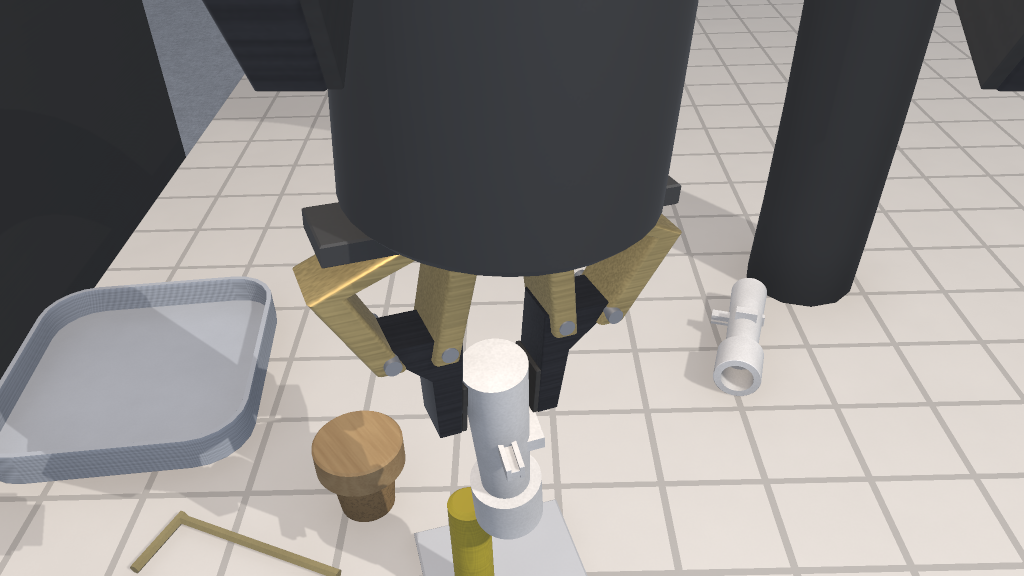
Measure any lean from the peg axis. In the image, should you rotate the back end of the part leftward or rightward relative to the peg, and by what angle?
Rightward, 2°

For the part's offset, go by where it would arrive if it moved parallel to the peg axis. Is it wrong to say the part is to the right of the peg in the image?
No

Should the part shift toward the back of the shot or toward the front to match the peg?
Toward the back

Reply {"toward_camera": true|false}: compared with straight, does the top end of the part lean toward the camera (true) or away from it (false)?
{"toward_camera": true}

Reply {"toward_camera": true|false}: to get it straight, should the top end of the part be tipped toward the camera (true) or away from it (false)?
{"toward_camera": false}

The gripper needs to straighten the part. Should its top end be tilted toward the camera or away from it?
away
